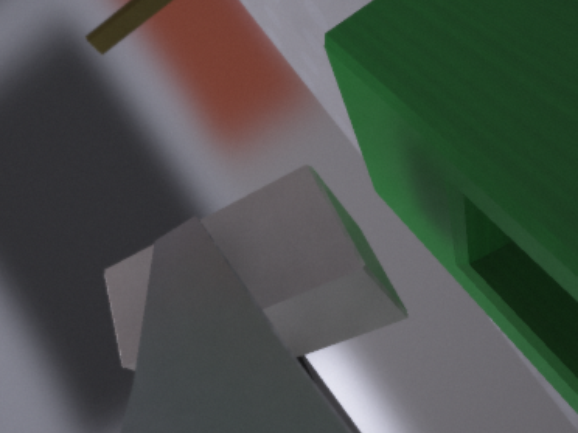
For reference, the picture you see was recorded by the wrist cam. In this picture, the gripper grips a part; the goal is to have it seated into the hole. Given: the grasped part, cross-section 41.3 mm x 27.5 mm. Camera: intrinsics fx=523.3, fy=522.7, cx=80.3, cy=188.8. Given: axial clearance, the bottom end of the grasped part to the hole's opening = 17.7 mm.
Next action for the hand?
Tilt the part's back end 7° down in the image and 8° toward the camera, pivoting on its leading end. Move the part 24 mm down in the image and 3 mm toward the camera. Then slide it straight in.
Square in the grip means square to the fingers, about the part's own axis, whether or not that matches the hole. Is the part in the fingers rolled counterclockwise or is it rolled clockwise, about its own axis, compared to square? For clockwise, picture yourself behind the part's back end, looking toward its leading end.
clockwise
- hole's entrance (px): [517, 295]
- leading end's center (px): [362, 243]
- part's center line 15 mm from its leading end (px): [303, 268]
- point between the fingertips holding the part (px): [230, 295]
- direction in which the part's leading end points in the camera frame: [0.76, -0.48, -0.44]
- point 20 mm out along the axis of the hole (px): [424, 341]
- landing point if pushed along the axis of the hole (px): [433, 202]
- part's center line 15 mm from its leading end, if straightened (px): [305, 275]
